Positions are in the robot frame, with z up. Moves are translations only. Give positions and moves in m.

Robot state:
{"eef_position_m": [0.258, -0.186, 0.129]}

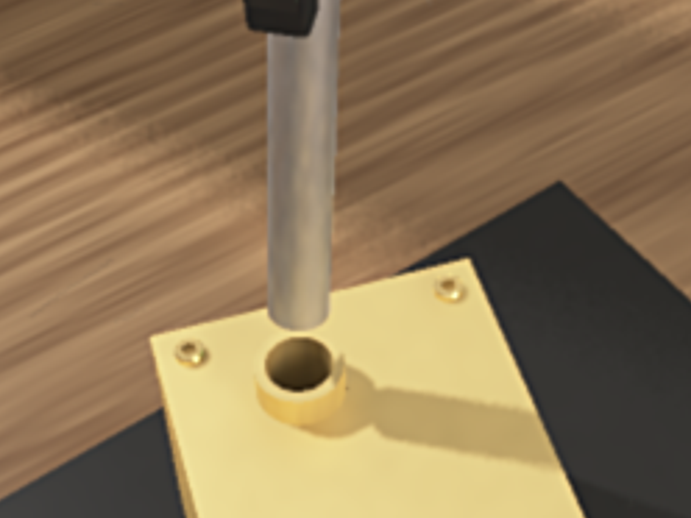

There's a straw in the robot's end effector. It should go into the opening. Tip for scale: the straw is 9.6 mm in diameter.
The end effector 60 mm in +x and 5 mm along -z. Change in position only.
[0.060, 0.000, -0.005]
